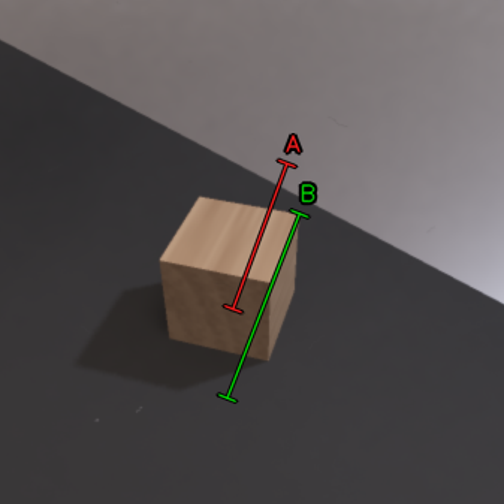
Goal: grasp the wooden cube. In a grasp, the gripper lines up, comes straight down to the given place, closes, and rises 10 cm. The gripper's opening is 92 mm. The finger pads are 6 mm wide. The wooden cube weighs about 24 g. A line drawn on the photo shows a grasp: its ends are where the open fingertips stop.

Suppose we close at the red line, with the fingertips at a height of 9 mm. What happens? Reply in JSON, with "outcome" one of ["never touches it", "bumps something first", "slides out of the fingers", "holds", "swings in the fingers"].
{"outcome": "bumps something first"}
